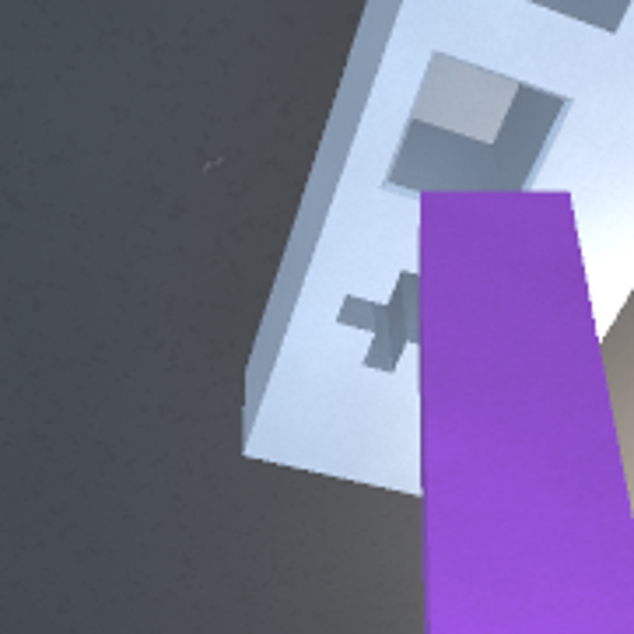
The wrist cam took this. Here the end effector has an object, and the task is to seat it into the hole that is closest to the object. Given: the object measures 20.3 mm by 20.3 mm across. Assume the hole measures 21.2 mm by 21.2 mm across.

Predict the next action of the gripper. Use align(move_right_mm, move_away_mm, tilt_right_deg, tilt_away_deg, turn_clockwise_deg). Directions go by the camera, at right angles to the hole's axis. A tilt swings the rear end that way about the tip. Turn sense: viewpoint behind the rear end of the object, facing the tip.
align(0.7, -0.7, 2, 5, 20)

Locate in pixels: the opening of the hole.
(474, 145)

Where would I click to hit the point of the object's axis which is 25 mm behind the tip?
(500, 362)

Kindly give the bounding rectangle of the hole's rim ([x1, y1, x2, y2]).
[387, 58, 566, 223]

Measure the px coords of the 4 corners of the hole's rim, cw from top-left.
(437, 58), (566, 103), (508, 223), (387, 185)

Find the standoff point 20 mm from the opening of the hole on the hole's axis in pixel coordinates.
(488, 218)

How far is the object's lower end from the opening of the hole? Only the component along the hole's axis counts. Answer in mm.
29.0 mm

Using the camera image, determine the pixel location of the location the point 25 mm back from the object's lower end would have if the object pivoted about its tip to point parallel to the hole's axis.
(510, 373)

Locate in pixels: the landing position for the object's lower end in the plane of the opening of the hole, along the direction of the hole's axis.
(470, 151)
